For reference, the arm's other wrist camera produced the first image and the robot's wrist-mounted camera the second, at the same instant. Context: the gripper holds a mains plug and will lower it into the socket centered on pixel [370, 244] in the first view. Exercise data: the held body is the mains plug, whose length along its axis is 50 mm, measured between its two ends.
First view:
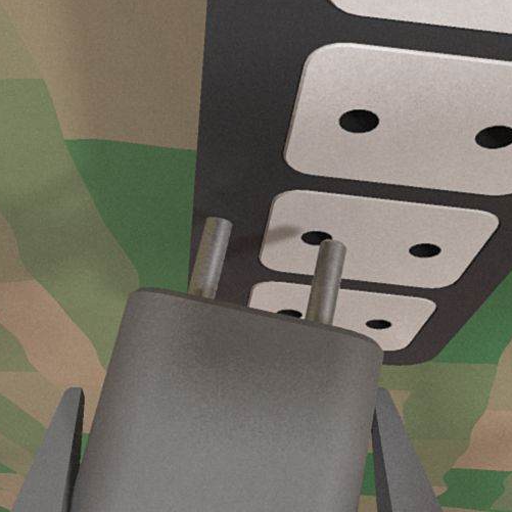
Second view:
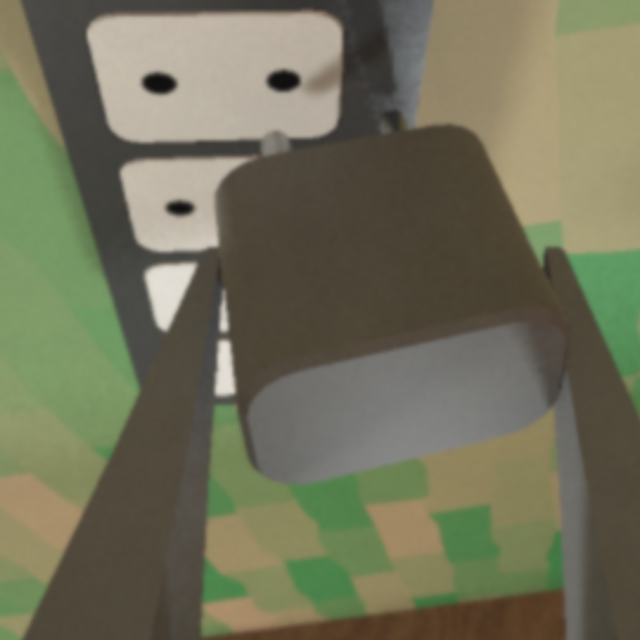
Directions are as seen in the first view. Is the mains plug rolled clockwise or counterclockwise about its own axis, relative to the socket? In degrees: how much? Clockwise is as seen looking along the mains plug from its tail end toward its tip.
4° counterclockwise

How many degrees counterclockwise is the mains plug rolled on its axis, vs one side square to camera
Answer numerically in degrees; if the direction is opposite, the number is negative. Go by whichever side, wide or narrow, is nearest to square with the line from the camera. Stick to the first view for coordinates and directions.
3

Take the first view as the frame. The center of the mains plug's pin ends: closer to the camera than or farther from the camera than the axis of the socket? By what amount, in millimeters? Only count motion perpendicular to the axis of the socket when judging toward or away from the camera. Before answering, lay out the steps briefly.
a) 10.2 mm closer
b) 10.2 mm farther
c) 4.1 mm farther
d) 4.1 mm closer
The first view: tip at (276, 231), socket at (370, 244)
The second view: tip at (333, 128), socket at (222, 82)
Let g be the gap along the axis, d the offset away from the first view's camera, and s the offset to the right in the first view
s ≈ -15.8 mm
In the first view it looks -2.1 mm out along the axis: 0.88 g + 0.47 d + 0.03 s = -2.1
In the second view it looks 6.7 mm out along the axis: 0.75 g - 0.64 d + 0.16 s = 6.7
Solving: g = 3.6 mm, d = -10.2 mm
=> a

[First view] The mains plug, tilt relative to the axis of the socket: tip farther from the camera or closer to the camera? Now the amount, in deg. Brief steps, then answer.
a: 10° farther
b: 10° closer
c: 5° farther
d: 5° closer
If it were straight, the mains plug would be seen about 61° from end-on
It's seen about 71° from end-on
Its tail end leans 71 - 61 = 10° farther from the camera, so its tip points closer to the camera
=> b

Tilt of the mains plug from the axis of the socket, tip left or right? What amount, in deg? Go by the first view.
9° right

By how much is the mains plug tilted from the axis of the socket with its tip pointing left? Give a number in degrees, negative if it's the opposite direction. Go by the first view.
-9
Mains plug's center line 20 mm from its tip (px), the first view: (249, 350)
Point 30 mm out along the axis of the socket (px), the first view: (371, 415)
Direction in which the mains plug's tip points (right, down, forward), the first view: [0.23, -0.91, 0.33]
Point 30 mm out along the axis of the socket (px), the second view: (214, 253)
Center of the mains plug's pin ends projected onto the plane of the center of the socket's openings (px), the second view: (332, 110)
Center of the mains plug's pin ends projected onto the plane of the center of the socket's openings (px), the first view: (277, 211)

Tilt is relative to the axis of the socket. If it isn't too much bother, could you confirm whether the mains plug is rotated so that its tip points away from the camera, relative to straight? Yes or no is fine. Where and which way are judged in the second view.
Yes

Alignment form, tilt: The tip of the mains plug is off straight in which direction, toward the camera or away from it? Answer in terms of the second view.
The tip is off straight by 11° away from the camera.
